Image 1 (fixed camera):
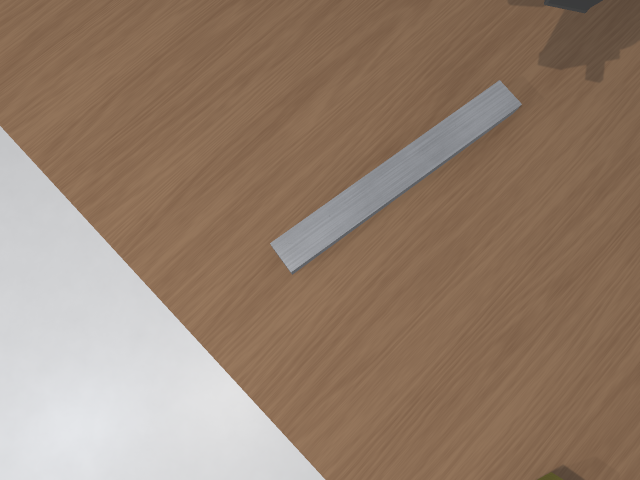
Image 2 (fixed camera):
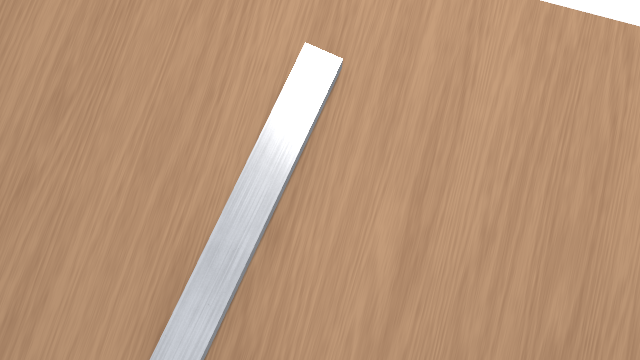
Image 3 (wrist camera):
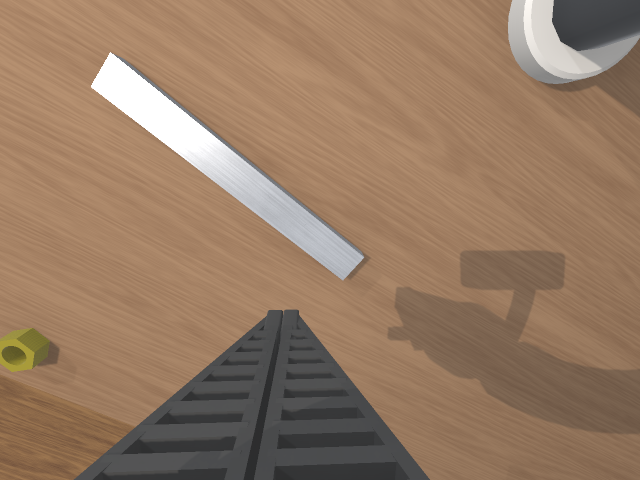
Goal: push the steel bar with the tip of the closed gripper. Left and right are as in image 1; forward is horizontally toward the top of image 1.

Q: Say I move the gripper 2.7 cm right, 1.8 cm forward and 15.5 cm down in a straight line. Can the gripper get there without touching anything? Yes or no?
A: No
